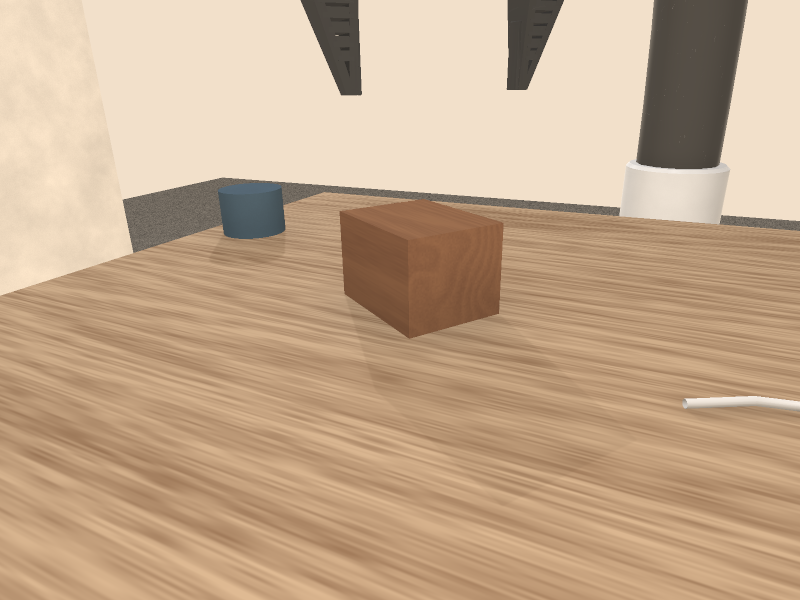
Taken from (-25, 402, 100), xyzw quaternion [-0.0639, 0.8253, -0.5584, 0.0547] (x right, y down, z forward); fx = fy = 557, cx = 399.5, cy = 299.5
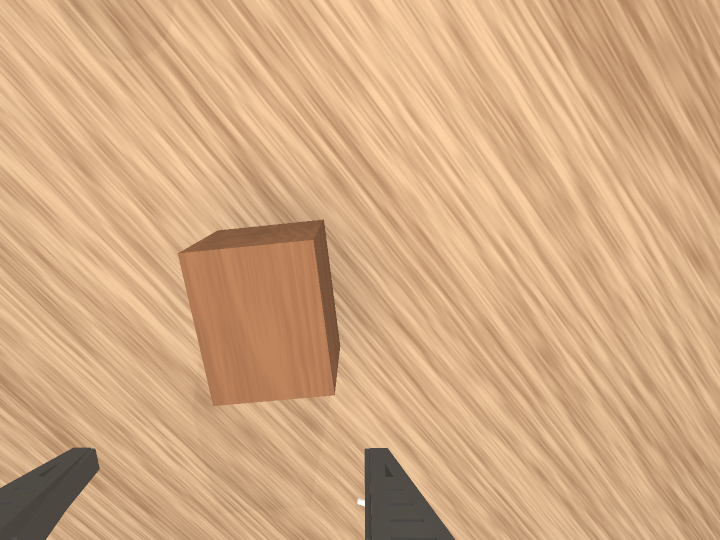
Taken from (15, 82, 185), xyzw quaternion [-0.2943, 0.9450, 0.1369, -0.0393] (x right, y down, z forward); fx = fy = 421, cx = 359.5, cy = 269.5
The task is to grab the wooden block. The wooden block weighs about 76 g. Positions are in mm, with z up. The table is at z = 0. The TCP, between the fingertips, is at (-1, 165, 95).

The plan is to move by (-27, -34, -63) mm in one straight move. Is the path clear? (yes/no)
no
